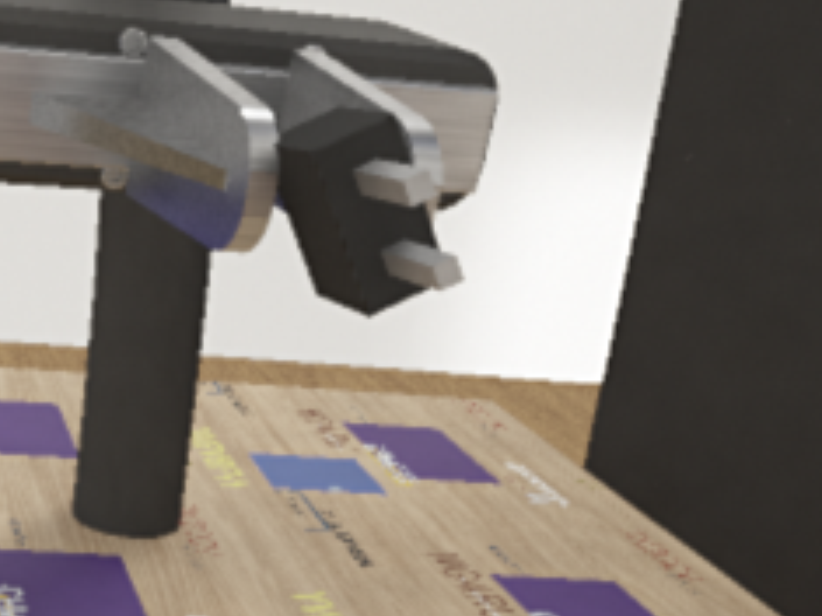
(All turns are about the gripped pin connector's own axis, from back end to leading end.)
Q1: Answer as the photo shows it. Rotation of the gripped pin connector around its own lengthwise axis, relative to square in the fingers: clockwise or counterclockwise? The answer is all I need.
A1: counterclockwise
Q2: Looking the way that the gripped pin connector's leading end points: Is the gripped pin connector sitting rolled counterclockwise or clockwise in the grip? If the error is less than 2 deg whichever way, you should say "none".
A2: clockwise
